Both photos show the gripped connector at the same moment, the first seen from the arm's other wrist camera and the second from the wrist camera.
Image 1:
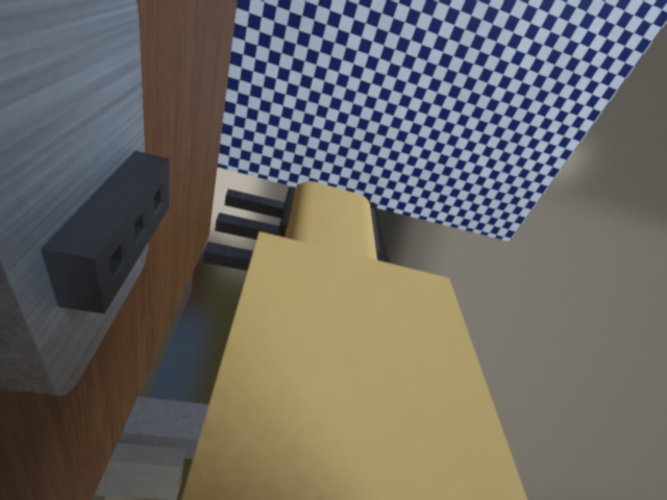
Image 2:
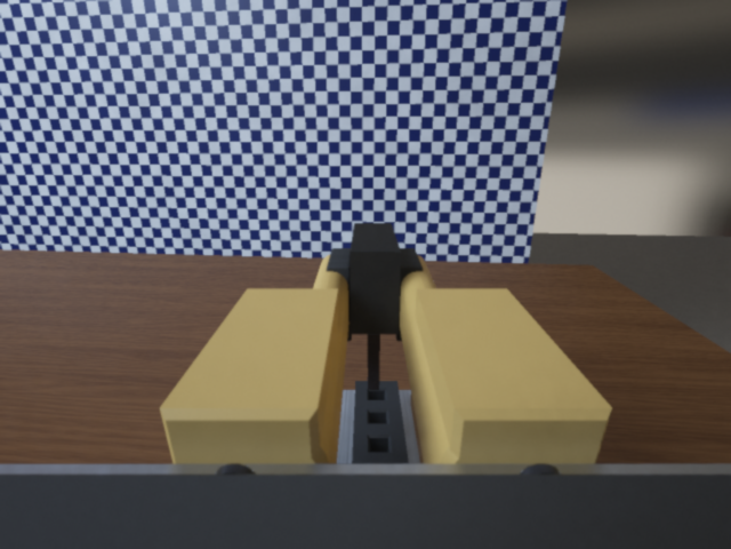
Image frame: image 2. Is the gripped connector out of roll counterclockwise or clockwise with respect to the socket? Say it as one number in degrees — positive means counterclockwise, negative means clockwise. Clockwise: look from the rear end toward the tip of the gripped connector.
0
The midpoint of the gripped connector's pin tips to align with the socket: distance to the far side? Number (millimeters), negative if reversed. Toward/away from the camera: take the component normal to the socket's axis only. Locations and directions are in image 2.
-6
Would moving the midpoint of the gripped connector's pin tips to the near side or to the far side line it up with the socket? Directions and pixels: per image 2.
Near side
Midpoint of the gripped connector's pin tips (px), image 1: (216, 221)
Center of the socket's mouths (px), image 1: (141, 226)
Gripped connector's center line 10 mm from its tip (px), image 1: (255, 230)
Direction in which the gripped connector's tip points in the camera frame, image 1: [-0.95, -0.21, -0.22]
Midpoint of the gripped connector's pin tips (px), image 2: (372, 364)
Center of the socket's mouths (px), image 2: (378, 416)
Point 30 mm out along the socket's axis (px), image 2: (379, 336)
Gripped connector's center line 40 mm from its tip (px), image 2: (373, 250)
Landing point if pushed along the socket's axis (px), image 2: (372, 404)
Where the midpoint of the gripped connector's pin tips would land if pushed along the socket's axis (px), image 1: (150, 206)
